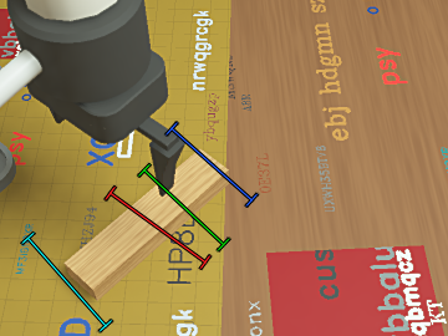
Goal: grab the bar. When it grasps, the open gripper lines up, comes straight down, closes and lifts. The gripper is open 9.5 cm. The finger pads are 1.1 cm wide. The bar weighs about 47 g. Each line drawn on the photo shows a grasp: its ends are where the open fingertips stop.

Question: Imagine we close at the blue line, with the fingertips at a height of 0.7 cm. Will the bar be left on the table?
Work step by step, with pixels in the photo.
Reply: Open fingertips: (171, 128) and (251, 200)
Way in: clear.
The fingers overlap it by 1.2 cm from their tips.
Width at the pads: 3.0 cm
Once gripped, the pads press on it head-on.
Weight: about 47 g
Center of mass: (151, 221), 6.8 cm horizontally from the middle of where it's gripped
The pads can hold that.
Answer: No
